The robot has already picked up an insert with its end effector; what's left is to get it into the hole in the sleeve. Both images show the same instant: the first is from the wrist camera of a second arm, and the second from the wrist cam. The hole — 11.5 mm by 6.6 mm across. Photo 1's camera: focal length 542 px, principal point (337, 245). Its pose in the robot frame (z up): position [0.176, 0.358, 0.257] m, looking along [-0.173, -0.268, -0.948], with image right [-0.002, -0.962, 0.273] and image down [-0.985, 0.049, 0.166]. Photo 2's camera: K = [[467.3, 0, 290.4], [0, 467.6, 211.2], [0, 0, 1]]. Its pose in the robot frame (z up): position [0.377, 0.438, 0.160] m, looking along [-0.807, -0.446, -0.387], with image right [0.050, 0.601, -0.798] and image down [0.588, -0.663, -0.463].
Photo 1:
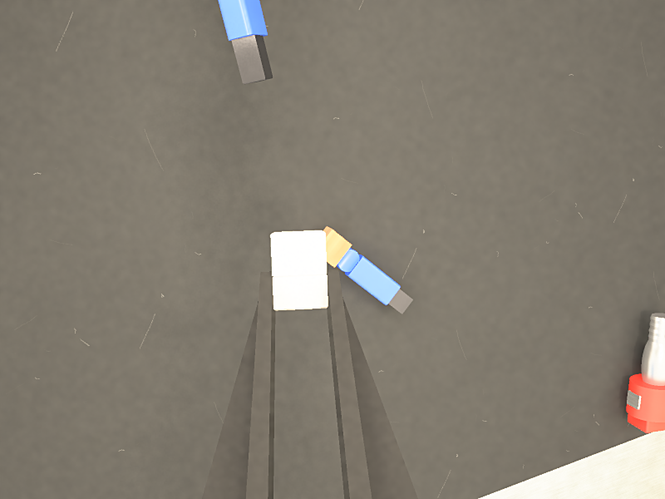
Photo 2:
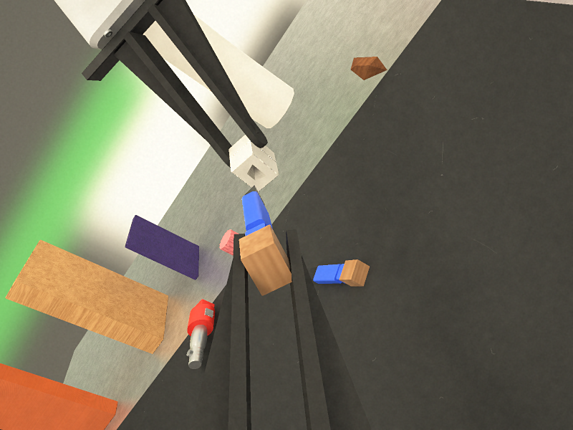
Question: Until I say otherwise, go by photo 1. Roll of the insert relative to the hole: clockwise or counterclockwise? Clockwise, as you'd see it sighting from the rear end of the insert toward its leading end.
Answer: clockwise

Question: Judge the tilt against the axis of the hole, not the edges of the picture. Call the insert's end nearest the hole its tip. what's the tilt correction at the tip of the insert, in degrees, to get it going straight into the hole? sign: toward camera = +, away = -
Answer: +13.2°

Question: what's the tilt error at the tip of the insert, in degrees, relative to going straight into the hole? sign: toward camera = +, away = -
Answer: -13.2°

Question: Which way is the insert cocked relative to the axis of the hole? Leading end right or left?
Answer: right

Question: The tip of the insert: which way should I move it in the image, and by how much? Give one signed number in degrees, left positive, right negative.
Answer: 11.8°

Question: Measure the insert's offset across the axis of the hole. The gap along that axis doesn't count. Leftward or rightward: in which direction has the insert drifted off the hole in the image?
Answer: Leftward

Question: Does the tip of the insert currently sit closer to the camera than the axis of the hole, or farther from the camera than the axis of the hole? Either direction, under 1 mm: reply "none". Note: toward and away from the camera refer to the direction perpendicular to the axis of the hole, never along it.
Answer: closer

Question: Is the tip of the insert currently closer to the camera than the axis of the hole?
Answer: yes
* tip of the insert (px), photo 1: (259, 81)
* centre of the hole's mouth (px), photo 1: (298, 231)
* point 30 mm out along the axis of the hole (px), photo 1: (294, 140)
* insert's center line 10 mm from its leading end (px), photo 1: (250, 45)
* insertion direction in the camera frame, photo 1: [0.04, 1.00, 0.05]
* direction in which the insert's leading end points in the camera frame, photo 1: [0.22, 0.93, 0.29]
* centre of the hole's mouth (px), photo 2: (255, 173)
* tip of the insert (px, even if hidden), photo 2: (253, 197)
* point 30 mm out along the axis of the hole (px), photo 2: (260, 207)
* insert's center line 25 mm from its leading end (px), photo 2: (257, 218)
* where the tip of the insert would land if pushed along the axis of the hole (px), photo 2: (245, 145)
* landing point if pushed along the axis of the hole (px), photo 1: (266, 234)
